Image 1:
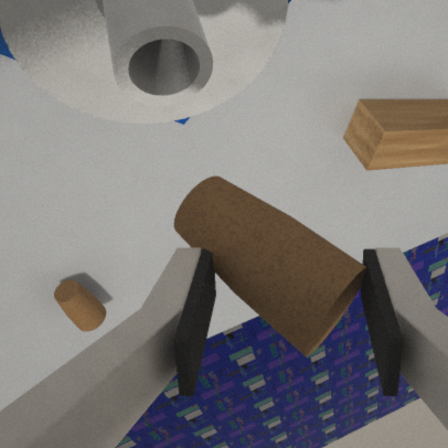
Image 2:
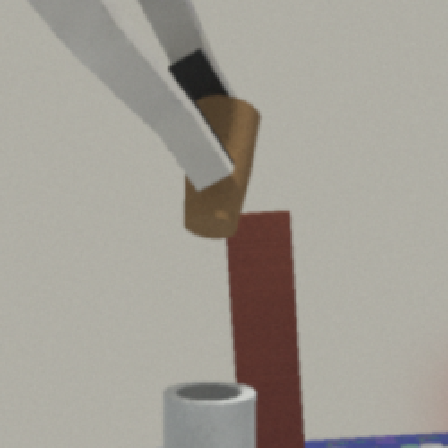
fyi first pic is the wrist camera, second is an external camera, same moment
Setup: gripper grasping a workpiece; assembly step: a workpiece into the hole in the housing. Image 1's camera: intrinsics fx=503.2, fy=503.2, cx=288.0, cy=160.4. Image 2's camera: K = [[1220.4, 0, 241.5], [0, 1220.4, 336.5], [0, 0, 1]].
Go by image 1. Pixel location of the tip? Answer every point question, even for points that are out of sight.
(200, 205)
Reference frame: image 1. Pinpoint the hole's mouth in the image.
(164, 68)
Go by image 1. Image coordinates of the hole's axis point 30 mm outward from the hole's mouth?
(184, 145)
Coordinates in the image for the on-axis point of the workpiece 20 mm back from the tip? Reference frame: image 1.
(269, 259)
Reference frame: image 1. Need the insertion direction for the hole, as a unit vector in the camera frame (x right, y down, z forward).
[-0.31, -0.73, 0.61]
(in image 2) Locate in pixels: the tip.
(209, 227)
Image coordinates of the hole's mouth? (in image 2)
(209, 392)
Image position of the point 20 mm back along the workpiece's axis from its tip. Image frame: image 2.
(218, 165)
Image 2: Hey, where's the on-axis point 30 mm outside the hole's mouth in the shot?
(209, 291)
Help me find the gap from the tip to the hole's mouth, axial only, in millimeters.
48.4 mm
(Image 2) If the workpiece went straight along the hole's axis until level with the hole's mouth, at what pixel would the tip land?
(209, 392)
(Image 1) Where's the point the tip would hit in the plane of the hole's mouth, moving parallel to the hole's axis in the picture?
(165, 68)
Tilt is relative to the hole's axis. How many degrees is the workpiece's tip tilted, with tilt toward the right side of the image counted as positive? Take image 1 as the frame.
-33°
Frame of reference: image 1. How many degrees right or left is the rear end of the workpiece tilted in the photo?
33° right.
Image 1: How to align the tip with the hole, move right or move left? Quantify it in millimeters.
Left, 0.1 mm
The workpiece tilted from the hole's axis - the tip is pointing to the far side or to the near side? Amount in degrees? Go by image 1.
Near side, 4 degrees
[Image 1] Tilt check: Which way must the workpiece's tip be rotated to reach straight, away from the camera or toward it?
The tip must be rotated 4° away from the camera.
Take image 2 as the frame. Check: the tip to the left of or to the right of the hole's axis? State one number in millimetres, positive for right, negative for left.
0.0
